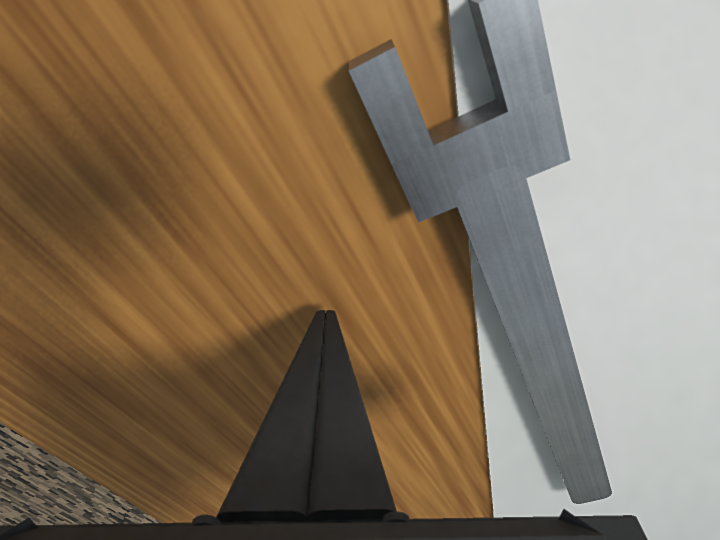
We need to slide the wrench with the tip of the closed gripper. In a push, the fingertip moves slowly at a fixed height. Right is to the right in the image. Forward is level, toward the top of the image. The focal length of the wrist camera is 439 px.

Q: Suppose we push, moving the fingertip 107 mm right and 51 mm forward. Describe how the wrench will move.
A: It slides, and turns clockwise by about 30° (seen from above).
